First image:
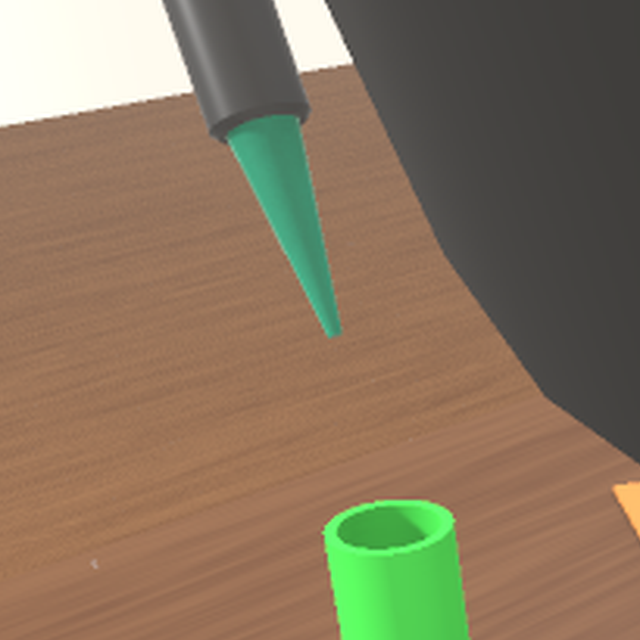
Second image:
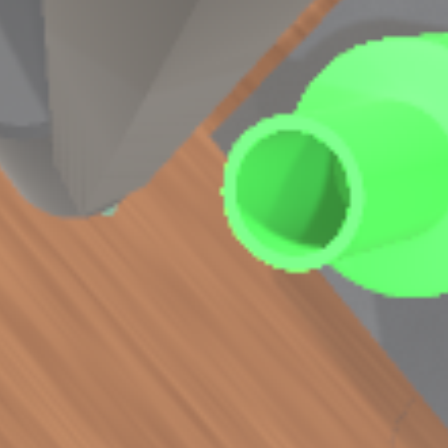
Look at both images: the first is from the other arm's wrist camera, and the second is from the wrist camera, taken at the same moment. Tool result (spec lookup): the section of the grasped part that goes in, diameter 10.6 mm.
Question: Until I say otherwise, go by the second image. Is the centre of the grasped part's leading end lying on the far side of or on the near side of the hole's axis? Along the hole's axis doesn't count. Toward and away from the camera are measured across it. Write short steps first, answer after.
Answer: The second image: leading end at (107, 206), hole at (291, 193)
The first image: leading end at (335, 335), hole at (389, 526)
Let g be the gap along the axis, d the offset away from the second image's camera, and s the offset downward in the second image
s ≈ -3.1 mm
In the second image it looks 21.4 mm out along the axis: 0.45 g + 0.89 d + 0.01 s = 21.4
In the first image it looks 28.5 mm out along the axis: 0.91 g - 0.42 d - 0.02 s = 28.5
Solving: g = 34.3 mm, d = 6.7 mm
Final answer: far side
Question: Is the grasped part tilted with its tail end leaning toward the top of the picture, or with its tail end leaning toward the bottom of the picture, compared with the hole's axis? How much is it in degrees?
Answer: up, 12°
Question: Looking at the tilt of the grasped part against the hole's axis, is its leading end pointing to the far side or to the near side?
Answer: far side
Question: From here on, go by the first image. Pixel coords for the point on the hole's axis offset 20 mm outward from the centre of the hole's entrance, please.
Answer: (371, 409)
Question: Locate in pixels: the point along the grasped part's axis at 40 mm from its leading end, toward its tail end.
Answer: (241, 67)
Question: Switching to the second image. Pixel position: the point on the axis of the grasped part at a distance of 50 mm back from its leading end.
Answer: (52, 105)
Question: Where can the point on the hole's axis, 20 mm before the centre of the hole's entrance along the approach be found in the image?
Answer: (219, 209)
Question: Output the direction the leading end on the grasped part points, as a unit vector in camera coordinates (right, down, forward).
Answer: [0.13, 0.24, 0.96]
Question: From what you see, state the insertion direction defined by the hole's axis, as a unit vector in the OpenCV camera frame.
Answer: [0.54, -0.06, 0.84]
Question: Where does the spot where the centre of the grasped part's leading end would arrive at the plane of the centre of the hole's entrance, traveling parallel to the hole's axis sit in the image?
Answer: (242, 179)
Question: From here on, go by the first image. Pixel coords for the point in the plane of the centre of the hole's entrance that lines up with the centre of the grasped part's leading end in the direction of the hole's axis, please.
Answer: (369, 546)
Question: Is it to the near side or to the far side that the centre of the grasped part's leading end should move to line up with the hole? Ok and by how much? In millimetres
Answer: far side, 6.4 mm
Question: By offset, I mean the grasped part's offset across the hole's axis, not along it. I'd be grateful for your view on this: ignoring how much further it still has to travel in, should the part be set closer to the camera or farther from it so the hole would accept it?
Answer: farther
